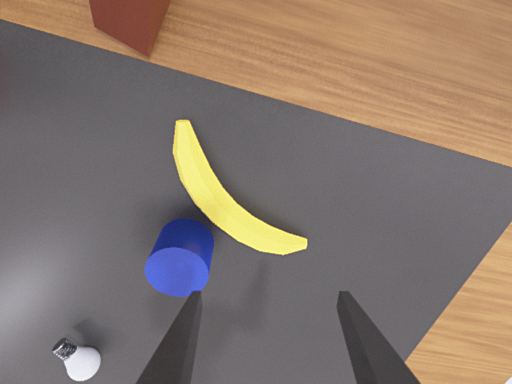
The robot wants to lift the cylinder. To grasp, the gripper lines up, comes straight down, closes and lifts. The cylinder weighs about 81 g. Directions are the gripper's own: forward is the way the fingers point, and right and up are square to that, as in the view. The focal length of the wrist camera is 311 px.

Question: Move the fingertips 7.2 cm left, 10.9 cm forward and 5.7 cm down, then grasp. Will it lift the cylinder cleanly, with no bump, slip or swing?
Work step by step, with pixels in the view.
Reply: Open fingertips: [139, 251] and [214, 251]
Their height above the table: 2.4 cm
Way in: clear.
The fingers overlap it by 1.9 cm from their tips.
Width at the pads: 5.0 cm
Once gripped, the pads press on it head-on.
Weight: about 81 g
Center of mass: [182, 256], 0.7 cm horizontally from the middle of where it's gripped
The pads can hold that.
Answer: Yes

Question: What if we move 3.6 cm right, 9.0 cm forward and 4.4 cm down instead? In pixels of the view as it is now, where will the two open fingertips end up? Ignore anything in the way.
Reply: [267, 253] and [348, 254]

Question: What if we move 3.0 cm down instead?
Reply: [204, 341] and [329, 341]

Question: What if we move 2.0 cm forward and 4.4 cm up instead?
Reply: [202, 196] and [340, 197]
